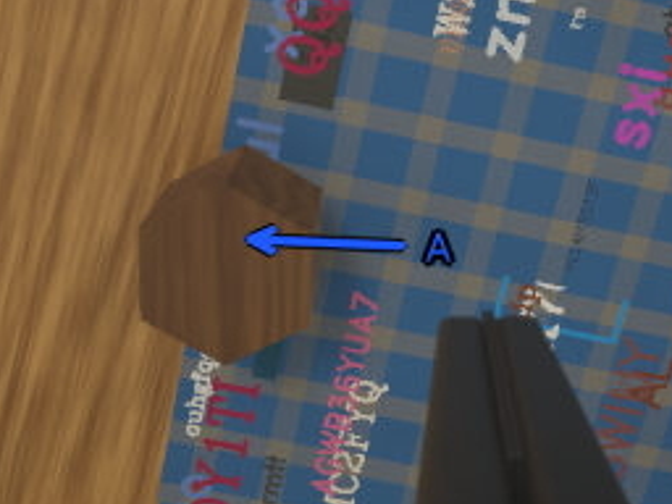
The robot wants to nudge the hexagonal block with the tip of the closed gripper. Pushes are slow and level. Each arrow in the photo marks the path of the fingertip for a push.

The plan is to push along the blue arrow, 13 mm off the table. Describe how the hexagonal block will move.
It slides along with almost no turn.
